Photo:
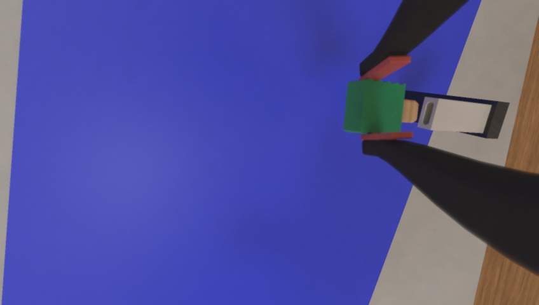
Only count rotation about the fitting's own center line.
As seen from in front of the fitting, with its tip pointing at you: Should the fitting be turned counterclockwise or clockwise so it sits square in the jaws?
Clockwise

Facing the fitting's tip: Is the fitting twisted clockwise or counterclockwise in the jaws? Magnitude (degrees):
Counterclockwise, 6°

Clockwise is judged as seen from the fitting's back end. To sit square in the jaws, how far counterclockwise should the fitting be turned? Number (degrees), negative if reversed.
6
